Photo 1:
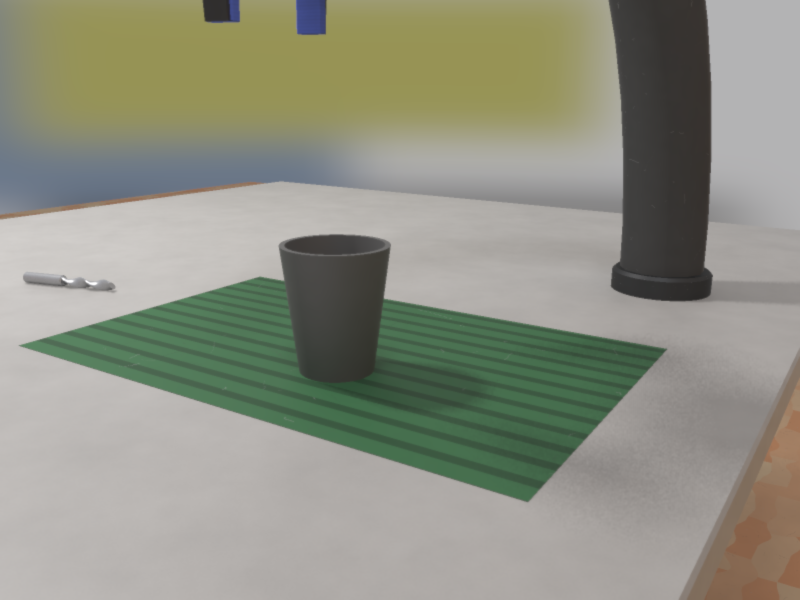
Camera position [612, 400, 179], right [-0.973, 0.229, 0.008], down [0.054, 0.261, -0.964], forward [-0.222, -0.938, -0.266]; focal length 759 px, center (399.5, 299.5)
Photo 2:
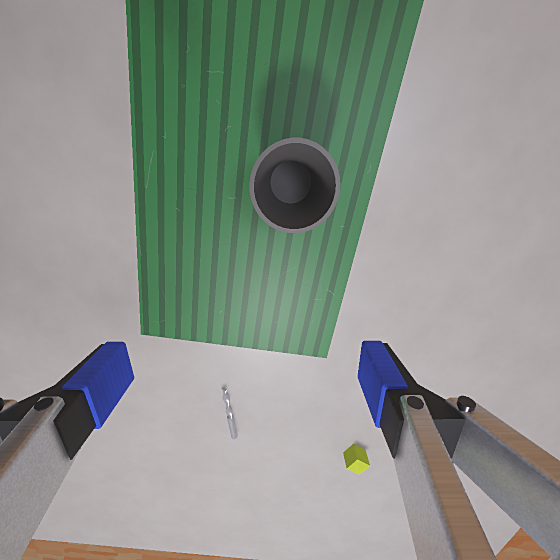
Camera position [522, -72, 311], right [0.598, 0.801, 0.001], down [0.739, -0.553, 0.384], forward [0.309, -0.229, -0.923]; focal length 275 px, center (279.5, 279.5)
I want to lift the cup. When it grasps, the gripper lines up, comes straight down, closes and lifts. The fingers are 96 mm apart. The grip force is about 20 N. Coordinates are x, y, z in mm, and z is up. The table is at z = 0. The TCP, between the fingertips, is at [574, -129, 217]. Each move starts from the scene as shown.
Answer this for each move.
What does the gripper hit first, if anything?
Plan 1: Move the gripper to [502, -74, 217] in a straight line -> Nothing
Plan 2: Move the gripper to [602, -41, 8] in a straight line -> The cup
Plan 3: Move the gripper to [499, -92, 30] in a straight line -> The cup
